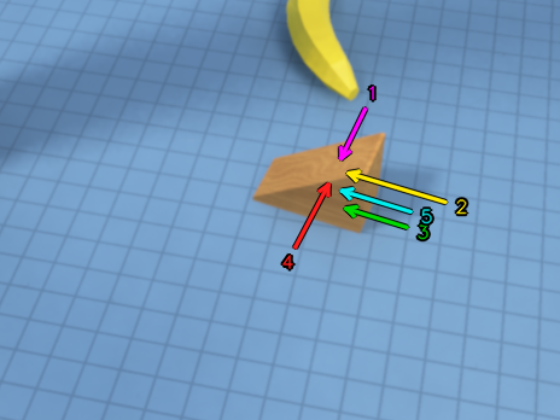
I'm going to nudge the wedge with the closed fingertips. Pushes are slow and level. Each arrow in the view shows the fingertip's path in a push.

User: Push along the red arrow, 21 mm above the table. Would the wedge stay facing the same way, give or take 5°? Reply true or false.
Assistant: true

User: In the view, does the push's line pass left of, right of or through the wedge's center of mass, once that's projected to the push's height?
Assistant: Through it

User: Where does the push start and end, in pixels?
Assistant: From (295, 247) to (328, 184)
